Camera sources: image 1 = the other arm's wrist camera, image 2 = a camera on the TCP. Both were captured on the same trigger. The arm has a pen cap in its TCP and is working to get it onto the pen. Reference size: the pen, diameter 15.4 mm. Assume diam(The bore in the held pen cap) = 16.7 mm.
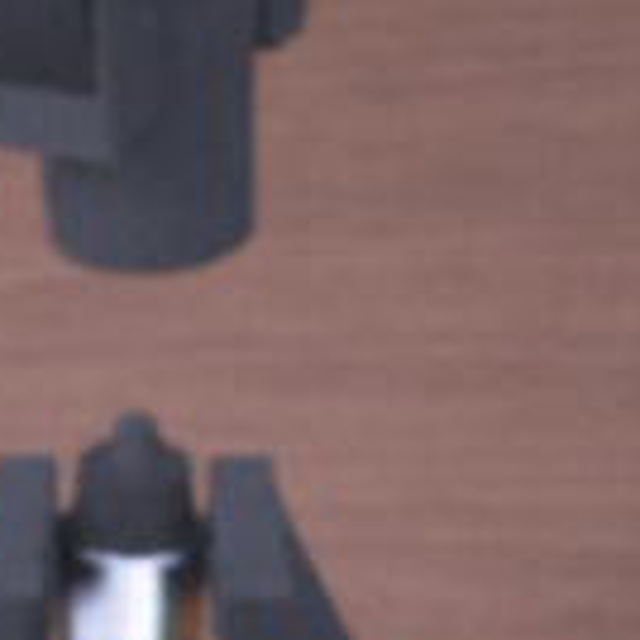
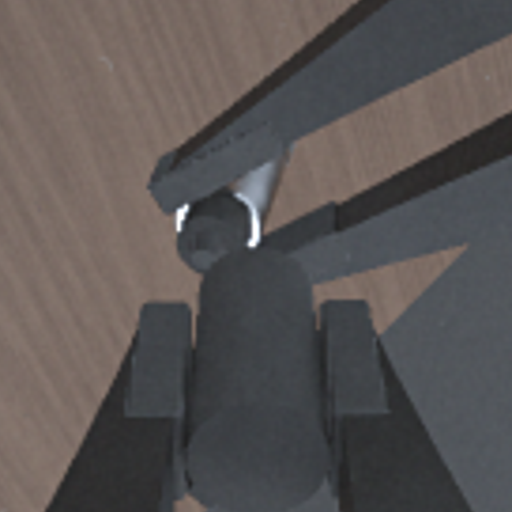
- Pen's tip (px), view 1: (136, 418)
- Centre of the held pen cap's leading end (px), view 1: (151, 228)
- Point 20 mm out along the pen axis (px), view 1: (141, 253)
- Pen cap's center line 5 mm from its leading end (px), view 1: (149, 178)
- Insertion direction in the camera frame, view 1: [-0.03, 0.88, 0.47]
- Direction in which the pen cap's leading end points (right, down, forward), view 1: [0.06, 0.79, 0.61]
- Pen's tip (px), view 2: (202, 260)
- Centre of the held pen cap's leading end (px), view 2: (255, 296)
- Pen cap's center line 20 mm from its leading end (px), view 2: (256, 363)
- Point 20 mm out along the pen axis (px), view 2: (179, 313)
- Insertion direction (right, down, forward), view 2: [0.17, -0.54, 0.83]
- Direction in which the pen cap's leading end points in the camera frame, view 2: [-0.02, -0.54, 0.84]
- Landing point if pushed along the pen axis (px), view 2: (281, 220)
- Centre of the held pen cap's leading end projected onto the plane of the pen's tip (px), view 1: (142, 492)
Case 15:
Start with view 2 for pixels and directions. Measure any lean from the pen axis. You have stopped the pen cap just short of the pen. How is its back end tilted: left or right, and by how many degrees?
Right, 9.7°
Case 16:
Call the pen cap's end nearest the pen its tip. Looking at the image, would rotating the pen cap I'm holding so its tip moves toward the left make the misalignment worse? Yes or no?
Yes
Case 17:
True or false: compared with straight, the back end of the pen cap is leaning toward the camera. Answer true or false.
true
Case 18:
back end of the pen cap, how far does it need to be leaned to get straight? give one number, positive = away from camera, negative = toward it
+4.1°
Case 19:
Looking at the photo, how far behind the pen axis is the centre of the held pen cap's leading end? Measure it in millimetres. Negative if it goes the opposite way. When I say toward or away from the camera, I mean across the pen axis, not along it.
-14.9
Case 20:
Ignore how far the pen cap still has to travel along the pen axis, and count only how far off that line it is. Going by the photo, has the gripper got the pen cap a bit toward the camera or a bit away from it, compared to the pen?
A bit toward the camera, 14.9 mm.
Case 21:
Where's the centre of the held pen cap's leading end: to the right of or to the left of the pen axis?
Right
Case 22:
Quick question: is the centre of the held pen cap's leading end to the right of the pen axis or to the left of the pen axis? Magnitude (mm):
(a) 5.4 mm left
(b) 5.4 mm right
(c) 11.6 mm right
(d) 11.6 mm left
c
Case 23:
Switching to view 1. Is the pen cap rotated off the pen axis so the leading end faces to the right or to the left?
Right
